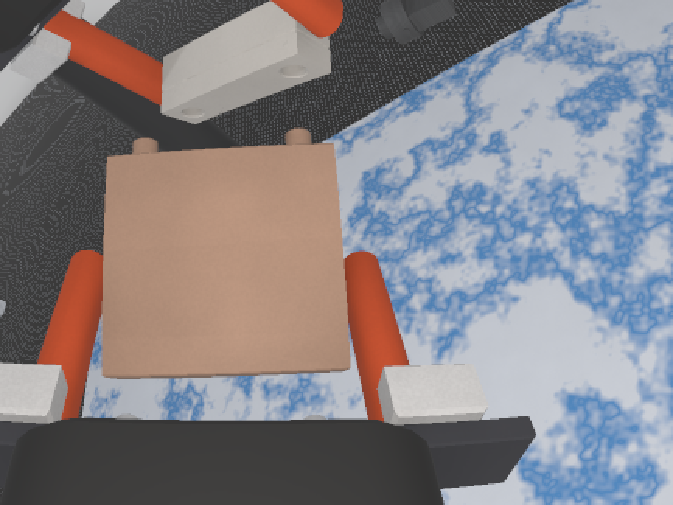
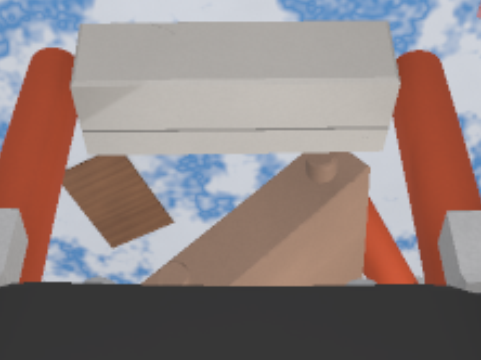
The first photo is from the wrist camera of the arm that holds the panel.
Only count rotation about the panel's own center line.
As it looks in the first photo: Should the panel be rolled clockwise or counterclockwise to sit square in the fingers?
clockwise
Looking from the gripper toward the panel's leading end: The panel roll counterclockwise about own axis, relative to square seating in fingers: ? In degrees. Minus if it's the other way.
5
